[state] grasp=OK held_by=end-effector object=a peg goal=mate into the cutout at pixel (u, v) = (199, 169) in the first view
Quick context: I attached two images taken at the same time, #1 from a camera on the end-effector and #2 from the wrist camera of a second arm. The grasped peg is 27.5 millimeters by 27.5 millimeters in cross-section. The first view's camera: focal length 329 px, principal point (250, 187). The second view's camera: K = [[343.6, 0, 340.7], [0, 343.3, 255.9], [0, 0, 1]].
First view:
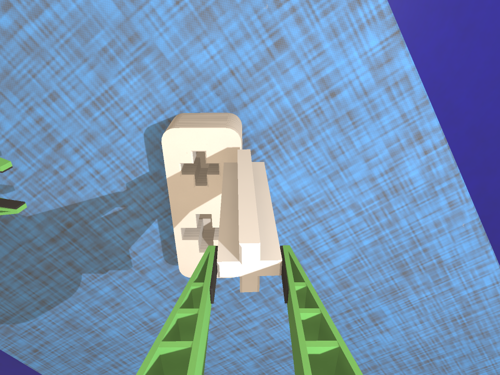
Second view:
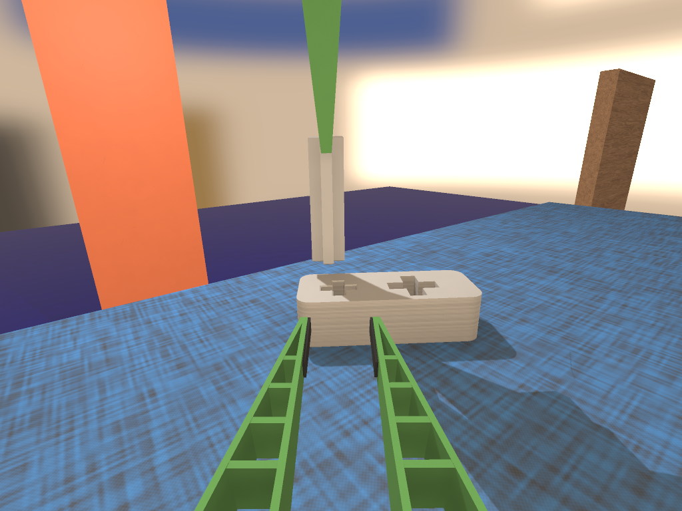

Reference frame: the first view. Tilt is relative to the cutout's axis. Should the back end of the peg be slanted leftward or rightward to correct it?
It should be slanted leftward.
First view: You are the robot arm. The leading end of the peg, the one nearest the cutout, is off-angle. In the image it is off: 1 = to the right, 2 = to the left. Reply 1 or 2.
2
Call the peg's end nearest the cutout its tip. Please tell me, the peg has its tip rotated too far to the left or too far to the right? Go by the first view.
Too far to the left.
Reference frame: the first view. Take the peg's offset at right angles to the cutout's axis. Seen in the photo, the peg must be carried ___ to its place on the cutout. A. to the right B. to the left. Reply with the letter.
B
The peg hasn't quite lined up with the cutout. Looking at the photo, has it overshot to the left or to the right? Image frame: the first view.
It has overshot to the right.
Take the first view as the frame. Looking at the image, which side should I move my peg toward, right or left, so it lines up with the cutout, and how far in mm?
Left, 30.5 mm
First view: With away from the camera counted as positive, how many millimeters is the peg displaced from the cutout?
-13.6 mm
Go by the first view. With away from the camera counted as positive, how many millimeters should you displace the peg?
13.6 mm
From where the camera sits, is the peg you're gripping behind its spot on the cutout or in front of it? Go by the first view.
In front
